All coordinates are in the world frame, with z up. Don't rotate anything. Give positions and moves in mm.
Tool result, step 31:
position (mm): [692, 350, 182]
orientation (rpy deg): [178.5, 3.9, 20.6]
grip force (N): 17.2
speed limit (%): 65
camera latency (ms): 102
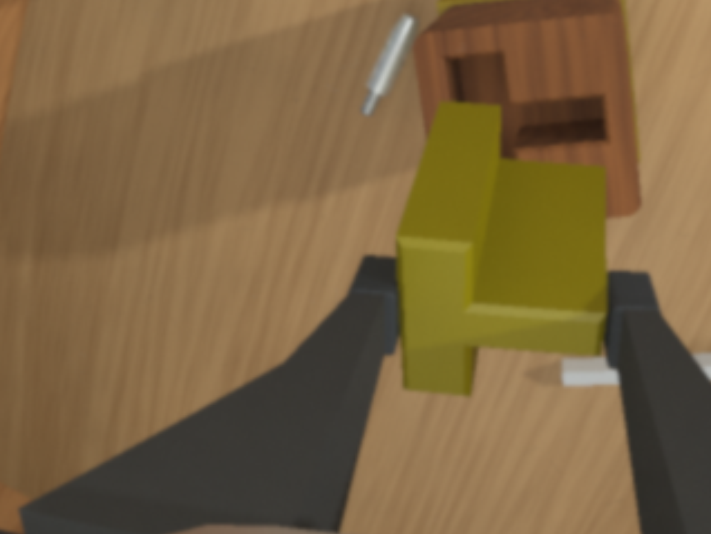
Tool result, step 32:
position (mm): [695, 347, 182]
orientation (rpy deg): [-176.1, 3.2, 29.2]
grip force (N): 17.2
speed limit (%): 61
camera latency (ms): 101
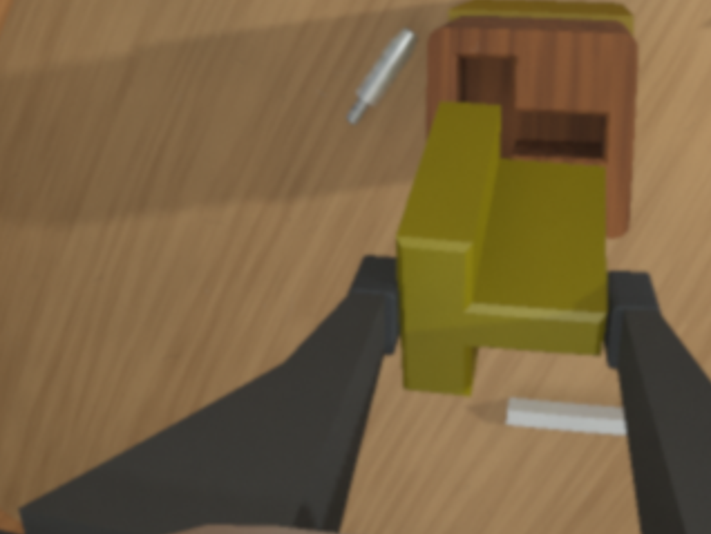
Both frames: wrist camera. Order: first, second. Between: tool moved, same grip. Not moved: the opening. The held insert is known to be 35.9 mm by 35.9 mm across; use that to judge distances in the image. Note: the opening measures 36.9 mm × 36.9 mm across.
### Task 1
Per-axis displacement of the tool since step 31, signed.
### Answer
[3, -3, 0]
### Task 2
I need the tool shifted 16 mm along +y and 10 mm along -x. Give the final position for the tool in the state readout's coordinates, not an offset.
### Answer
[685, 363, 182]
